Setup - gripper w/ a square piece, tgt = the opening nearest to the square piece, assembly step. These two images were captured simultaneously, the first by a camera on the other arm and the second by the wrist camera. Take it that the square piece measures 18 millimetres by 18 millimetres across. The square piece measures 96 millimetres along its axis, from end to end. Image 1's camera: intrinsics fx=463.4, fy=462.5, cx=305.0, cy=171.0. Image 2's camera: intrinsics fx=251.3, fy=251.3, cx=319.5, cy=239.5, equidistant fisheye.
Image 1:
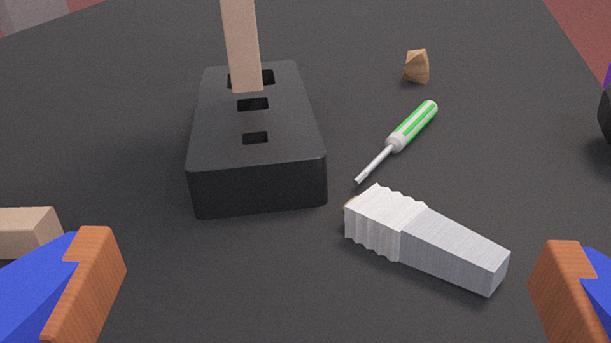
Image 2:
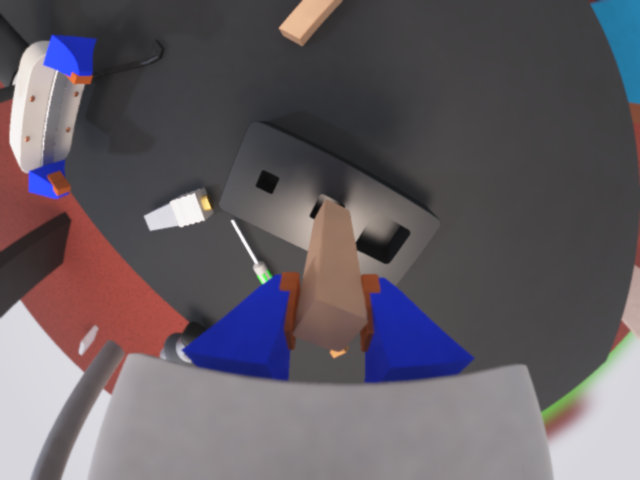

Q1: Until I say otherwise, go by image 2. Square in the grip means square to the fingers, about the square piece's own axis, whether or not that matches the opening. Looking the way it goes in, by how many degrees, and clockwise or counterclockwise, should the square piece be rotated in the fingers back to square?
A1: It should be rotated 27° counterclockwise back to square.

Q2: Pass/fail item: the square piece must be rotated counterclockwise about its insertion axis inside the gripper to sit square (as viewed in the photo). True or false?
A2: True
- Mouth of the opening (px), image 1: (252, 104)
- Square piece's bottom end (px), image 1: (247, 86)
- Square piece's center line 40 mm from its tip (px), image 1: (239, 18)
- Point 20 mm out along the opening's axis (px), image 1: (248, 72)
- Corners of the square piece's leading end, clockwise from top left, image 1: (232, 82), (262, 79), (263, 90), (232, 93)
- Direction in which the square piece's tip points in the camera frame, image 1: [0.05, 0.85, 0.53]
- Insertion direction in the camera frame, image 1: [0.05, 0.85, 0.53]
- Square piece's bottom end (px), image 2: (331, 216)
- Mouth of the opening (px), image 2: (327, 211)
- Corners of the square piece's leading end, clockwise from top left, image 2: (325, 198), (350, 211), (337, 234), (312, 222)
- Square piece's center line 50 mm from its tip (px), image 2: (331, 255)
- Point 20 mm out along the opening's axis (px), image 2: (326, 222)
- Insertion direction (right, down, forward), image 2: [0.05, -0.44, 0.90]
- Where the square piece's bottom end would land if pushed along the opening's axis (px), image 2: (331, 211)
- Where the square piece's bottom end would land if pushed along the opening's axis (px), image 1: (249, 102)
